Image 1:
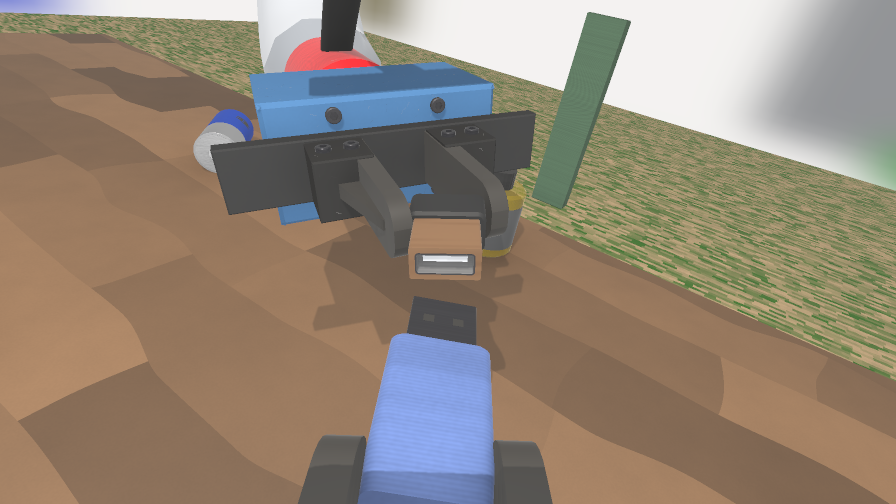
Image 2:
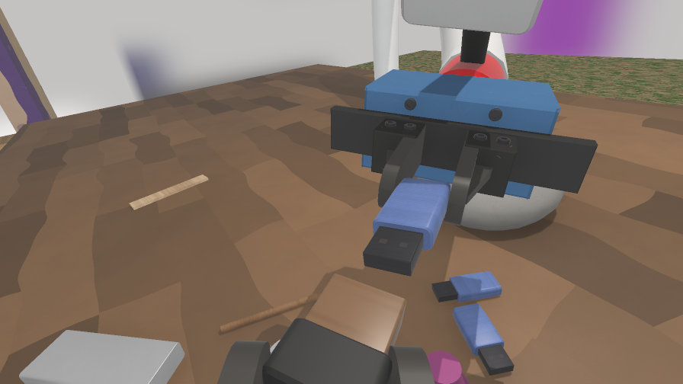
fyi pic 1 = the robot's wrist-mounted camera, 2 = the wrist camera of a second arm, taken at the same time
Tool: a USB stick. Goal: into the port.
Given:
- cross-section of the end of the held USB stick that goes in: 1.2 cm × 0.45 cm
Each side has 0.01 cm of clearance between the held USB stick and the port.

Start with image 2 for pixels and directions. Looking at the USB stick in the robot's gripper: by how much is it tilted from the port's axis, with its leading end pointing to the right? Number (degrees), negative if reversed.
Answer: -1
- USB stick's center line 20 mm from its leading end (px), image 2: (409, 219)
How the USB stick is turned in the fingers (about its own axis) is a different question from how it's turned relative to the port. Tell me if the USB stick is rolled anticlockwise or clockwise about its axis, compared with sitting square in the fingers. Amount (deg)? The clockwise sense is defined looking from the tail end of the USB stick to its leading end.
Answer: 8° clockwise
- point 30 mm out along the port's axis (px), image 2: (405, 221)
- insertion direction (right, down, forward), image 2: [-0.41, 0.47, -0.78]
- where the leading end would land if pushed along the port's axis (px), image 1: (445, 270)
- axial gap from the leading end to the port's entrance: 13.1 mm
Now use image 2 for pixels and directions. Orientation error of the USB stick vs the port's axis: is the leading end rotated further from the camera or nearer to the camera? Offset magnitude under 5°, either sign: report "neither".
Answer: neither
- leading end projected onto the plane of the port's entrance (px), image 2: (366, 304)
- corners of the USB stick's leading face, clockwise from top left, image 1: (413, 294), (476, 306), (471, 324), (410, 313)
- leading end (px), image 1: (443, 309)
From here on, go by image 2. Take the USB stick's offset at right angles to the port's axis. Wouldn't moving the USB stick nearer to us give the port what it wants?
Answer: Yes
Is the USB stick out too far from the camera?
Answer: Yes
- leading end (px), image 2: (386, 264)
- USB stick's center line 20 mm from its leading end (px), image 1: (435, 392)
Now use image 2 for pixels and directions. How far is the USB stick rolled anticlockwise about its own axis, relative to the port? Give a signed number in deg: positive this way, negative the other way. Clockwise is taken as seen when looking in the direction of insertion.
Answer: -10
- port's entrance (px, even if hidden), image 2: (367, 299)
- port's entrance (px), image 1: (445, 264)
